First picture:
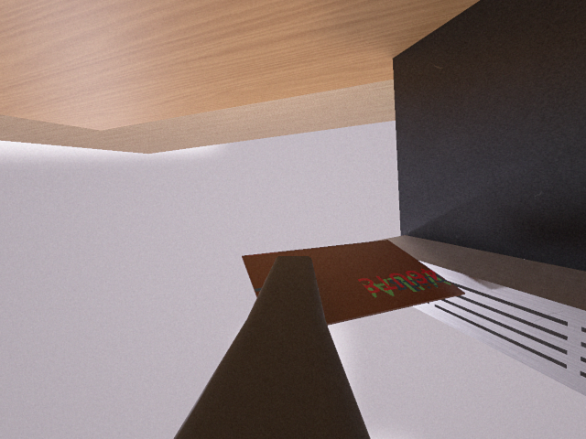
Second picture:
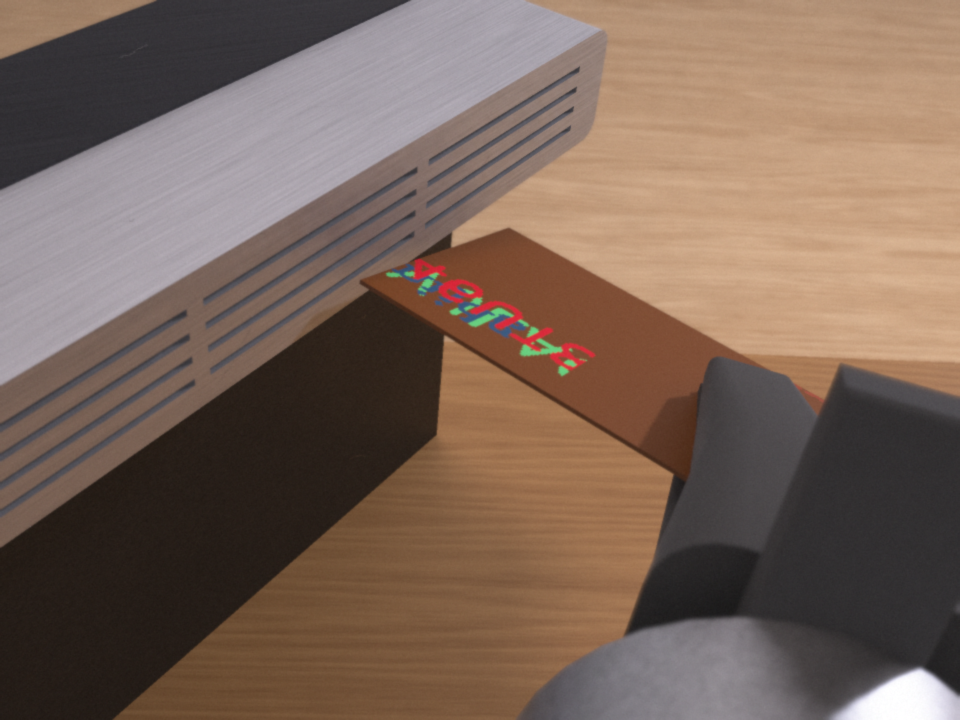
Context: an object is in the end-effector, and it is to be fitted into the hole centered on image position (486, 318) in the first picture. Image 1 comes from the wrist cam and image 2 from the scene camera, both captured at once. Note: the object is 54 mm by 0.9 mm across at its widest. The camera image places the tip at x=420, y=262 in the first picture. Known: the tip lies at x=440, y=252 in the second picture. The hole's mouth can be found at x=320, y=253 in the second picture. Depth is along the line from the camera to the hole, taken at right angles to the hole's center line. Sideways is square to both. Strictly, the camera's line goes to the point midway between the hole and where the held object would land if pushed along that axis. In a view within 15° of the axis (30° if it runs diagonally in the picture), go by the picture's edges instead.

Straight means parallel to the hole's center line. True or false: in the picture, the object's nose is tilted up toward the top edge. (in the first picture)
False
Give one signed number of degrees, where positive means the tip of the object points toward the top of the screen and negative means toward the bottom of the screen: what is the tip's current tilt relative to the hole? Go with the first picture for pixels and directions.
-3
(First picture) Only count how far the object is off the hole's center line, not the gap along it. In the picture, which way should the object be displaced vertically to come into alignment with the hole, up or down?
Down
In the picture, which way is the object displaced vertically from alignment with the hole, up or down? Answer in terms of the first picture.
Up
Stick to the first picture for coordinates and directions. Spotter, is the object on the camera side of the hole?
No
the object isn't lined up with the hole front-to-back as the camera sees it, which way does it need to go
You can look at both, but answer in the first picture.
forward, toward the camera
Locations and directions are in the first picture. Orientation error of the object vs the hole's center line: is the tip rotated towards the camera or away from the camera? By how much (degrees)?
away, 2°
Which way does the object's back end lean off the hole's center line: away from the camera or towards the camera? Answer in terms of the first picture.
towards
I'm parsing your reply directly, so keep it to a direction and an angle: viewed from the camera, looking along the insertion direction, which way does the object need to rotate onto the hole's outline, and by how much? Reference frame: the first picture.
counterclockwise 16°
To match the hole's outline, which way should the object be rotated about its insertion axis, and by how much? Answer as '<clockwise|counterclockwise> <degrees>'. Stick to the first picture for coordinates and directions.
counterclockwise 16
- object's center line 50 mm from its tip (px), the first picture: x=333, y=276
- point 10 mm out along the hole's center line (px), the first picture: x=469, y=324
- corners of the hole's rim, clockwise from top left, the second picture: x=209, y=320, x=413, y=189, x=413, y=196, x=209, y=327
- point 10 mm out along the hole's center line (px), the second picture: x=363, y=275
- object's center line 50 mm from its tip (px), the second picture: x=647, y=371
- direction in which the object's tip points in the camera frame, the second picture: [-0.80, -0.48, 0.36]
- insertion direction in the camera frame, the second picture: [-0.80, -0.44, 0.40]
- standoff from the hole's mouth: 2.4 mm
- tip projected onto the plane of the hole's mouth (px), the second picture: x=430, y=247
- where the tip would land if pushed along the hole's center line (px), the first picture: x=424, y=261
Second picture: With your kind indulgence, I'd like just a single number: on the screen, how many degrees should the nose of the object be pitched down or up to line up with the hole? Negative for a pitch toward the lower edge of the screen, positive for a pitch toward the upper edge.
-3°
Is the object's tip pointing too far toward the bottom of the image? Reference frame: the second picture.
No
